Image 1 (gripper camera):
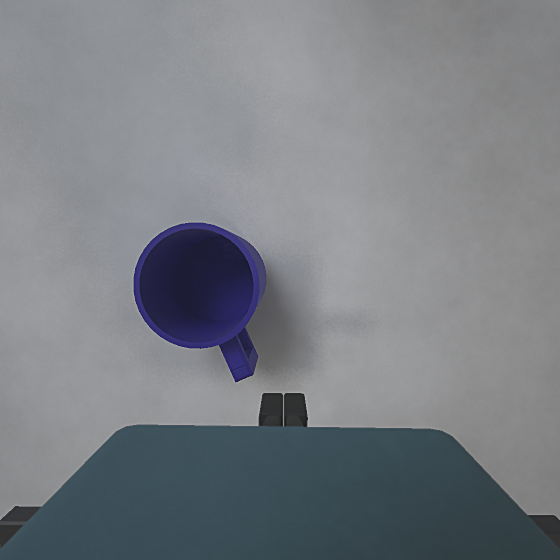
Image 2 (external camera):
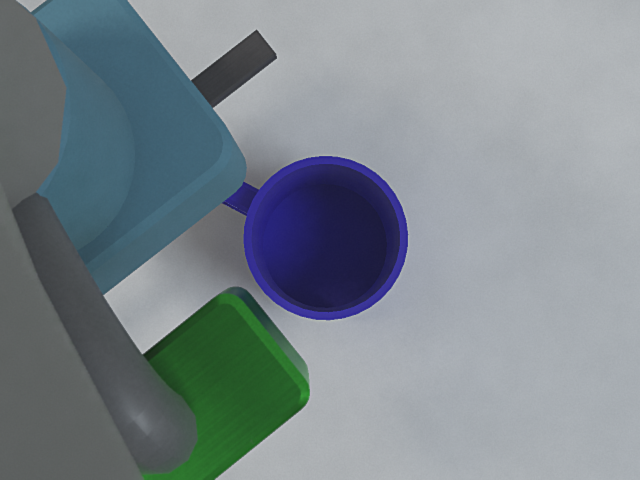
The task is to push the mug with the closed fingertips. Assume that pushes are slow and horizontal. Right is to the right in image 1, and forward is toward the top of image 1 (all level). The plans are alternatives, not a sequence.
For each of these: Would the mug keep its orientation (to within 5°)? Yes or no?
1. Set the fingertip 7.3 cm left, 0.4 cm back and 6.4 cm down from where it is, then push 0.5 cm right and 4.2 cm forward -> No
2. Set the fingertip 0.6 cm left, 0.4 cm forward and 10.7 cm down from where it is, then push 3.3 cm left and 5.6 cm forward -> No
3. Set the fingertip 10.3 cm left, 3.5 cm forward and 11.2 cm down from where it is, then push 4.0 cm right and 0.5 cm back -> No
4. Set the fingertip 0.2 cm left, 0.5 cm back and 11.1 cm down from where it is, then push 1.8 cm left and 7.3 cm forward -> No
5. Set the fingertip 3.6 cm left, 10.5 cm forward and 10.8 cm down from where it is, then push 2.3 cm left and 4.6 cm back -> No
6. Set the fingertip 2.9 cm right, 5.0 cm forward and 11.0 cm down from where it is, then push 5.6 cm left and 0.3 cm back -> Yes
